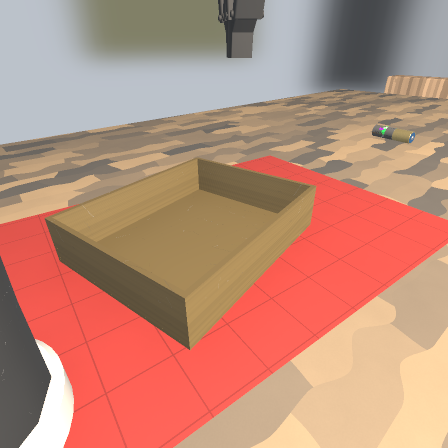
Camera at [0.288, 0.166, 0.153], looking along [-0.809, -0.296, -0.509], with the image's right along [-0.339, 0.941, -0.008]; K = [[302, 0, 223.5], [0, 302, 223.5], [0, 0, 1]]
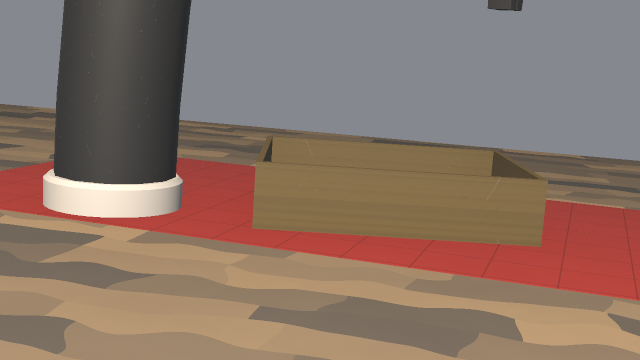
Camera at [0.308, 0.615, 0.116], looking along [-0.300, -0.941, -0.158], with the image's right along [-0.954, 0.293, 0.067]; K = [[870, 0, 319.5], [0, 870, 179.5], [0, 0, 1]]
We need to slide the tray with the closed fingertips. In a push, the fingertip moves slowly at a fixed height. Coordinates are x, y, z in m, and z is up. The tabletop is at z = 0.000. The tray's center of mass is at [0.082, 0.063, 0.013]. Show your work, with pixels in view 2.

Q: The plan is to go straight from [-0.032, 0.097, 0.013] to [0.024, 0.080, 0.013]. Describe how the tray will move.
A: Center of mass: [388, 195]
Path: [557, 207] to [474, 201]
The line of the push goes through the center of mass.
That leaves almost no lever to turn it.
Answer: It slides along with almost no turn.
